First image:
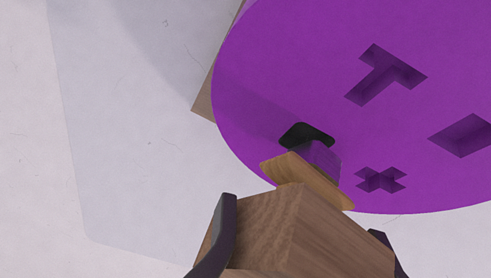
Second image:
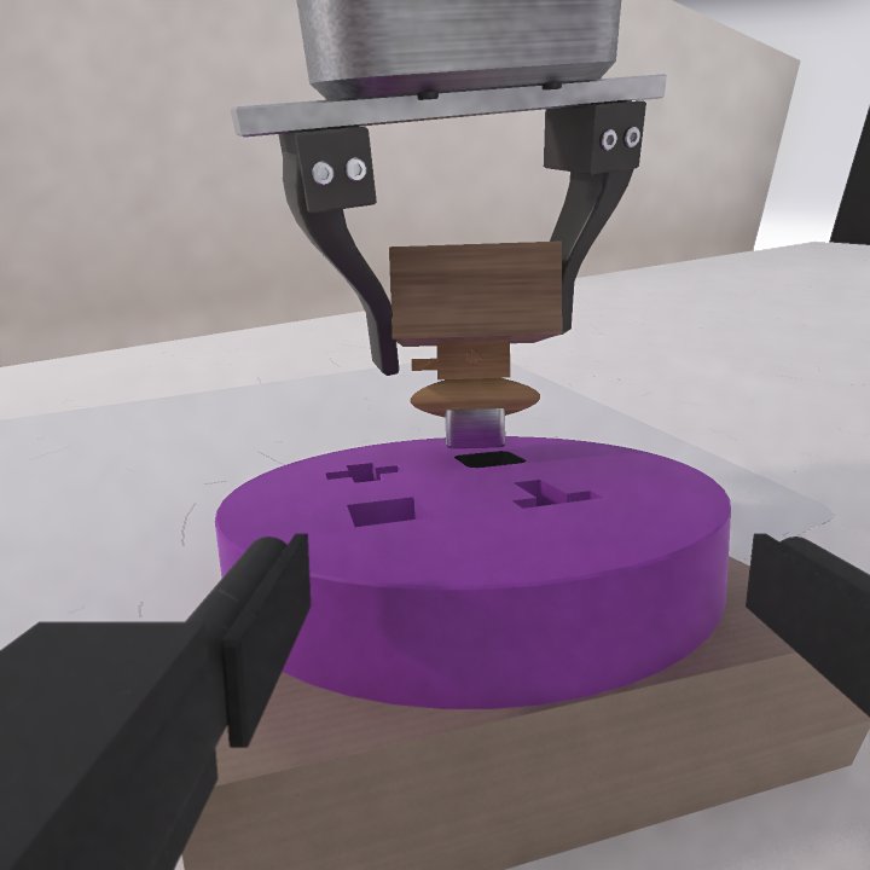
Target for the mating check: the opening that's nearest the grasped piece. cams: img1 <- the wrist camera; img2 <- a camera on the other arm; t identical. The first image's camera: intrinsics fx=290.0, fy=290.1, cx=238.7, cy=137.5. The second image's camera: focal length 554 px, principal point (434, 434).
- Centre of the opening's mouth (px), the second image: (489, 458)
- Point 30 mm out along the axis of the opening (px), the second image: (486, 371)
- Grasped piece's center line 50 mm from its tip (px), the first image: (290, 266)
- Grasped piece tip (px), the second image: (474, 444)
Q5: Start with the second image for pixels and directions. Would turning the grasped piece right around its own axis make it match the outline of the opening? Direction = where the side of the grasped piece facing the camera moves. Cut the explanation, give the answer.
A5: Yes
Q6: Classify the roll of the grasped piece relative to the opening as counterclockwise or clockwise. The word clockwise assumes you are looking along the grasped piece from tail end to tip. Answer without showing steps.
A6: Clockwise
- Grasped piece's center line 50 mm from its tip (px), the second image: (471, 294)
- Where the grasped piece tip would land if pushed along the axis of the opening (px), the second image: (475, 460)
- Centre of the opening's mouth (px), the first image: (305, 141)
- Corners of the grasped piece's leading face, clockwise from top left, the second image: (447, 442), (499, 440), (505, 447), (447, 449)
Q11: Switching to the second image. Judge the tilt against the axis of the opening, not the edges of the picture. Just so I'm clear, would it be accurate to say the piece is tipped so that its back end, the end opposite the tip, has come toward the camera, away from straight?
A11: No
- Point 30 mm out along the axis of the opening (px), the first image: (297, 197)
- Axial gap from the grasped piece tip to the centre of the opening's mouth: 5.5 mm
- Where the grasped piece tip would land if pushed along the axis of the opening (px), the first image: (315, 146)
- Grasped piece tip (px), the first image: (313, 155)
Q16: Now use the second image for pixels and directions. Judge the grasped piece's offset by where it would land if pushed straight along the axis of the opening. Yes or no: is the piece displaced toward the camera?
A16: Yes
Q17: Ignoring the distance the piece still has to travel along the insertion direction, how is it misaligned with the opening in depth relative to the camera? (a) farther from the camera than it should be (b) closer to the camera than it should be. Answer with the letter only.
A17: b
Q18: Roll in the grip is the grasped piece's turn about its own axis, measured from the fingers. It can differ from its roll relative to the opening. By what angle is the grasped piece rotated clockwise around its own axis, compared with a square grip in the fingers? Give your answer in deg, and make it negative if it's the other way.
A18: 20
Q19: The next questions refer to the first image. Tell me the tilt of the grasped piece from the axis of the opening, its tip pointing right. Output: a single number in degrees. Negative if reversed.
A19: 4
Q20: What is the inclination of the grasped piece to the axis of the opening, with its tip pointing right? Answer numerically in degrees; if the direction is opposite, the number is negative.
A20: 4
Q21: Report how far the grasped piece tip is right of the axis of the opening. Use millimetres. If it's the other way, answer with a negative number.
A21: 4.5
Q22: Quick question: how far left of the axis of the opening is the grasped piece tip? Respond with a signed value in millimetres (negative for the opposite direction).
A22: -4.5
